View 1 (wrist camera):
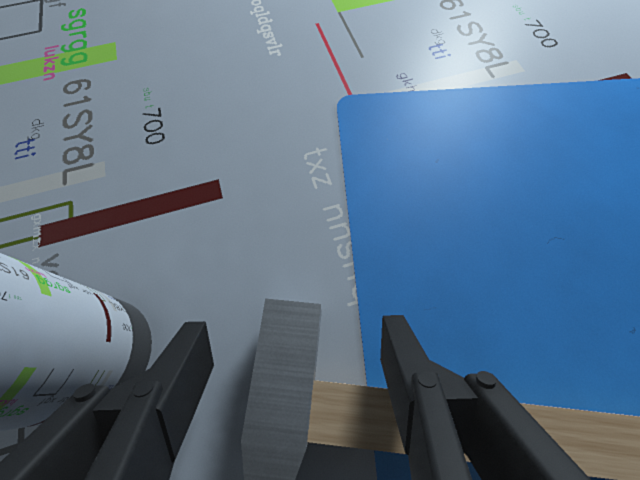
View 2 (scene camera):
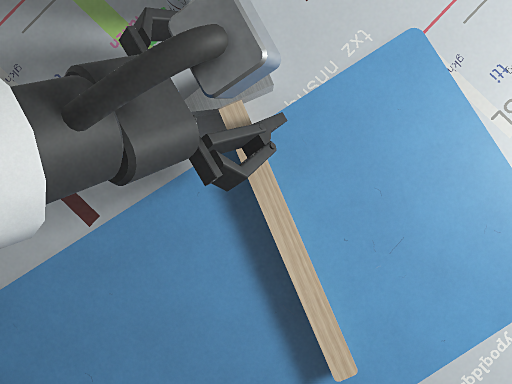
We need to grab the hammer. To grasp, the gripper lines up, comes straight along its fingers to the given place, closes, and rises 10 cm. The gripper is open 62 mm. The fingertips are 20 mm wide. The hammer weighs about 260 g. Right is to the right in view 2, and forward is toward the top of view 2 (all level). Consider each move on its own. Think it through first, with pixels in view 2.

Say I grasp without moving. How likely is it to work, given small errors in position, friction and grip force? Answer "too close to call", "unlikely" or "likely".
Open fingertips: [231, 47] and [273, 118]
Their height above the table: 19 mm
Way in: clear.
The fingers overlap it by 13 mm from their tips.
Width at the pads: 22 mm
Once gripped, the pads press on it head-on.
Weight: about 260 g
Center of mass: [237, 114]
The pads can hold that.
Answer: likely

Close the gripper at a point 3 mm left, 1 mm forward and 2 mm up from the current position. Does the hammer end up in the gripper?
Open fingertips: [226, 45] and [269, 116]
Their height above the table: 21 mm
Way in: clear.
The fingers overlap it by 10 mm from their tips.
Width at the pads: 22 mm
Once gripped, the pads press on it about 5° from head-on.
Weight: about 260 g
Center of mass: [237, 114]
The pads can hold that.
Answer: Yes.
